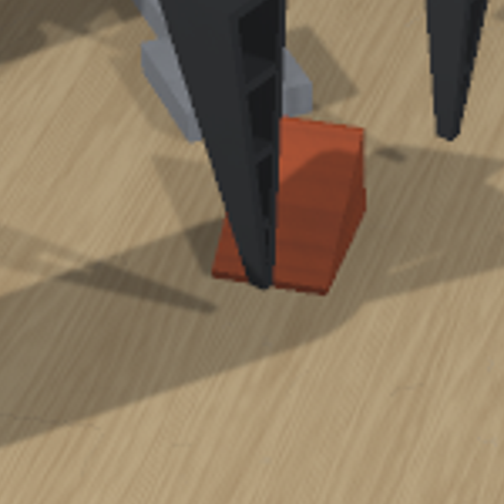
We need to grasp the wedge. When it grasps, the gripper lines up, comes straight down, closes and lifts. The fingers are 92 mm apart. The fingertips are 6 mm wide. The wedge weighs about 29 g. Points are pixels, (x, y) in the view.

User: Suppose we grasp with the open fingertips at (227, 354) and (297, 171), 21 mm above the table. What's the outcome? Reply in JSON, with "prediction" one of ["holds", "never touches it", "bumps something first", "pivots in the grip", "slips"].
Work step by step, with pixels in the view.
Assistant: Way in: a finger hits the wedge at (308, 145).
Answer: {"prediction": "bumps something first"}
